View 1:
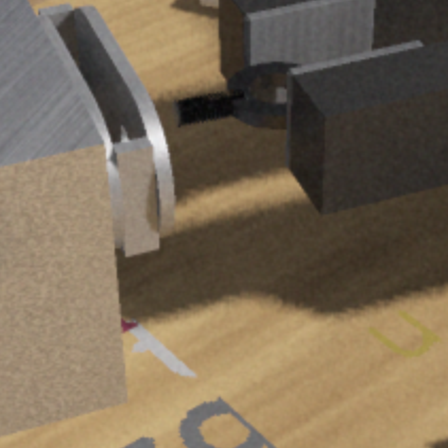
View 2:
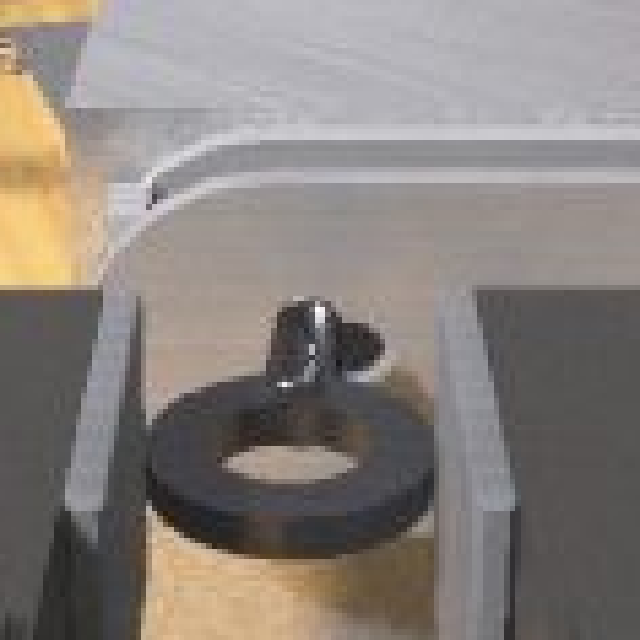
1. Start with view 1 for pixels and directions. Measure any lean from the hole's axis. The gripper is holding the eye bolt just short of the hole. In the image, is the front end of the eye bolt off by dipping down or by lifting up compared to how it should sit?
up
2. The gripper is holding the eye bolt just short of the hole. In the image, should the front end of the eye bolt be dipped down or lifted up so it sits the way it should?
down
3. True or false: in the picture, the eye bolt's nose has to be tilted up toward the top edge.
False
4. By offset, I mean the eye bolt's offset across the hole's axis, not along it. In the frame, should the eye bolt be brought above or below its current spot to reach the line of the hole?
Below
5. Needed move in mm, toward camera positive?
-6 mm
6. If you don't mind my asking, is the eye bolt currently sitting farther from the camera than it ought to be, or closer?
closer
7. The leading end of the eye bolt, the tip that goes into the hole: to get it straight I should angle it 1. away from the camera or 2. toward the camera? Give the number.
2
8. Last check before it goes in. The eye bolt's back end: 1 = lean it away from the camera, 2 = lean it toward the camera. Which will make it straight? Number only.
1
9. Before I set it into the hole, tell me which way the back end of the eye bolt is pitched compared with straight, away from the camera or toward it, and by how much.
Toward the camera by 3.3°
